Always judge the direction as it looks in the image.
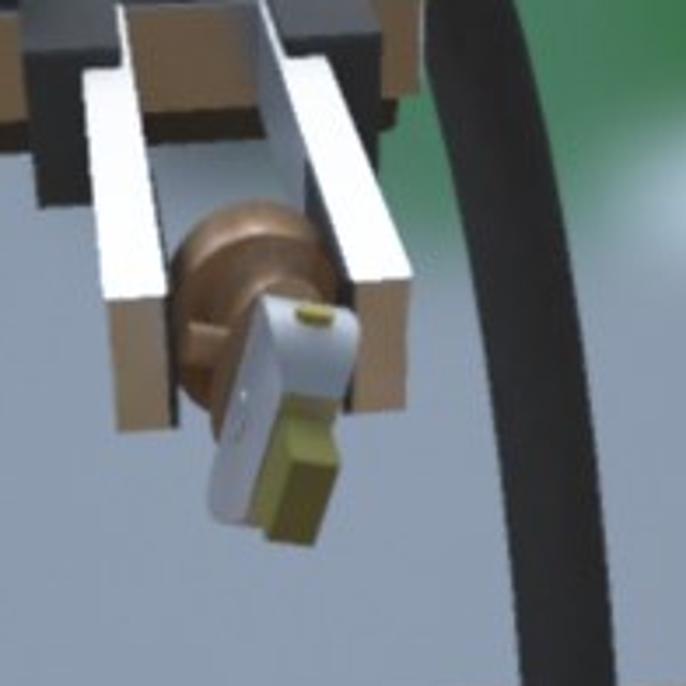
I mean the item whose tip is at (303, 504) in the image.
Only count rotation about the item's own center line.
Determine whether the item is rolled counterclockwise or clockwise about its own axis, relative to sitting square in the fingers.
clockwise
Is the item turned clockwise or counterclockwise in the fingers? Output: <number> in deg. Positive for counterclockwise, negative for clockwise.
-16
